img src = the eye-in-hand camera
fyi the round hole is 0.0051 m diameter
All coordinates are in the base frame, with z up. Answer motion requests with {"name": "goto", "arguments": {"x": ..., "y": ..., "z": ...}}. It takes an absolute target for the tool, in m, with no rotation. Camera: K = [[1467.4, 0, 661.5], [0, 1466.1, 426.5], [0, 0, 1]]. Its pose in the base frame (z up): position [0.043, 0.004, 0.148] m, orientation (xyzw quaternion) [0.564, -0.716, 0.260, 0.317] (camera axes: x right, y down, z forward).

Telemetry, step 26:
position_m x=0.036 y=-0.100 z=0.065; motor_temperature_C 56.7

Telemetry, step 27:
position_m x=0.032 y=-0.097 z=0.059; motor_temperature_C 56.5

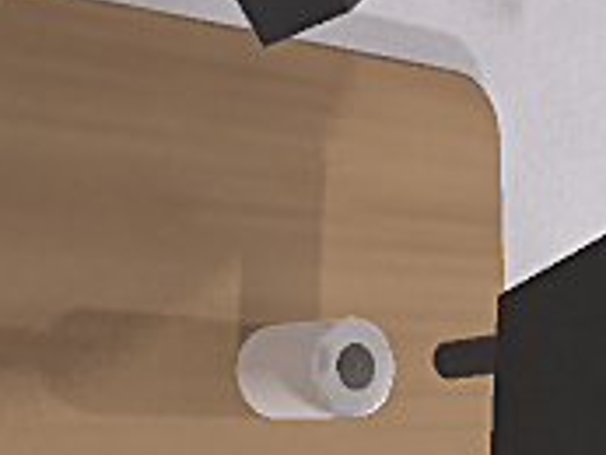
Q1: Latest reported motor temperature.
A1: 56.5 C

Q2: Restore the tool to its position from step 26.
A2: {"name": "goto", "arguments": {"x": 0.036, "y": -0.100, "z": 0.065}}

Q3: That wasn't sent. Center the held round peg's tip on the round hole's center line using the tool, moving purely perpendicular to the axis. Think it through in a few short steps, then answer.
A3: Now at x=0.032 y=-0.097 z=0.059
Move by x=0.001 y=0.007 z=0.000
x: 0.032 + 0.001 = 0.033
y: -0.097 + 0.007 = -0.090
z: 0.059 + 0.000 = 0.059
Answer: {"name": "goto", "arguments": {"x": 0.033, "y": -0.090, "z": 0.059}}

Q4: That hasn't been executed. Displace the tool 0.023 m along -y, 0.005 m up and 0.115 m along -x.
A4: {"name": "goto", "arguments": {"x": -0.083, "y": -0.120, "z": 0.064}}
